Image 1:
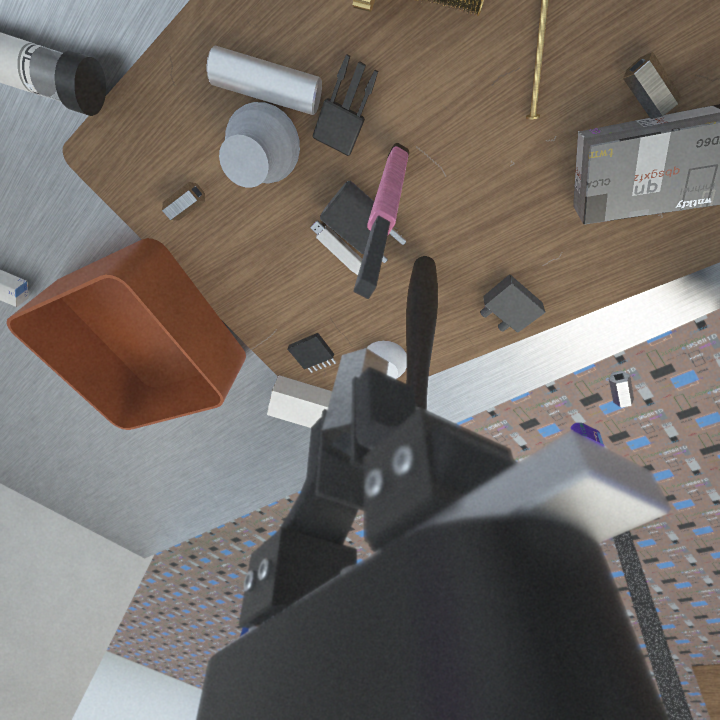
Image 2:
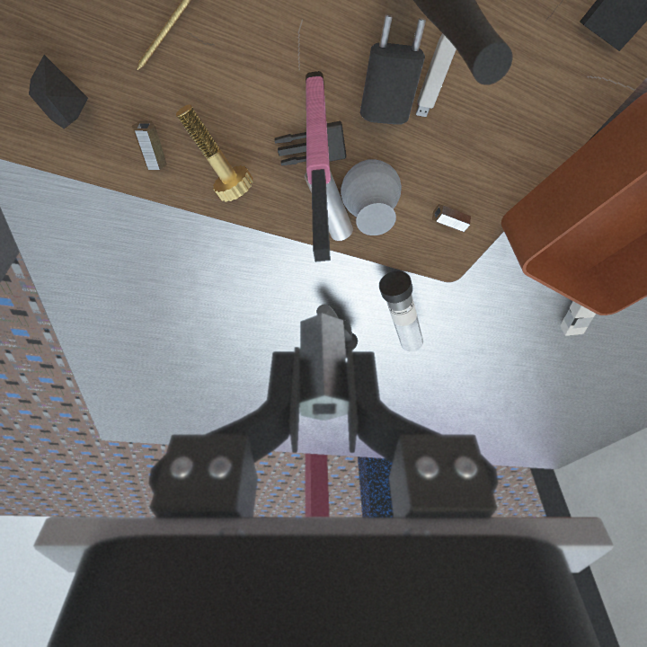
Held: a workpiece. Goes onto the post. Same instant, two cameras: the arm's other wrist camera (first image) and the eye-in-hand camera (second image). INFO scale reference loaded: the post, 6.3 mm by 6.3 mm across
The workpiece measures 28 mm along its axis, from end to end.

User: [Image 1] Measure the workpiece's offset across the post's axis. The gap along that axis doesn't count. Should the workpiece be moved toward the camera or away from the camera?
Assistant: toward the camera

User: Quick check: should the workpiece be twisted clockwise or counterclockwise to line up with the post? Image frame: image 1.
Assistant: counterclockwise

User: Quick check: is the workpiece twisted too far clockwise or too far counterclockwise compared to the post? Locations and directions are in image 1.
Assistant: clockwise

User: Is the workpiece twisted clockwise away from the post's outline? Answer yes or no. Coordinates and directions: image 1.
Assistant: Yes

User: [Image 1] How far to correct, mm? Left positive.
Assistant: 5.5 mm

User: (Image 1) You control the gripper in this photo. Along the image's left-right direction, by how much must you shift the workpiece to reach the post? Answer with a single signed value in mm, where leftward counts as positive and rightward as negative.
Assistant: +5.5 mm

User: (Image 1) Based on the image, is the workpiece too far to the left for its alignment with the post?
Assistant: No
